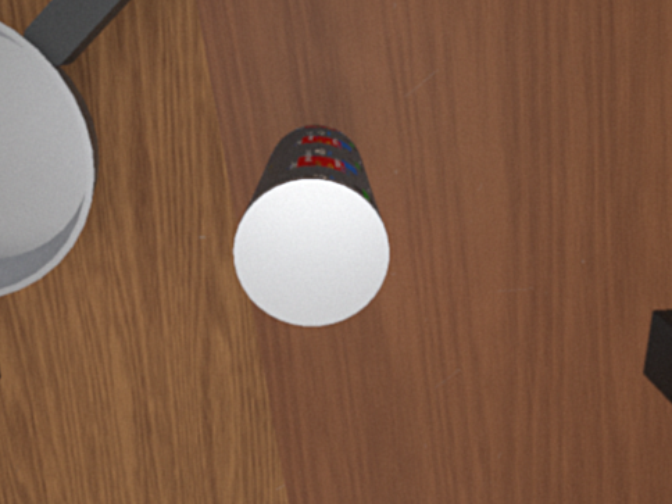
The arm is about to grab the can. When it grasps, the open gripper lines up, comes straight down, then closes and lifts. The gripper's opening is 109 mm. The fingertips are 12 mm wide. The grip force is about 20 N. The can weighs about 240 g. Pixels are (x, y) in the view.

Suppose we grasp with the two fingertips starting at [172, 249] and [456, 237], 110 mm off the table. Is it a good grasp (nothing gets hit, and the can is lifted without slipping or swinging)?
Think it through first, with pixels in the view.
Way in: clear.
The fingers overlap it by 24 mm from their tips.
Width at the pads: 52 mm
Once gripped, the pads press on it head-on.
Weight: about 240 g
Center of mass: [314, 203], 4 mm horizontally from the middle of where it's gripped
The pads can hold that.
Answer: Yes
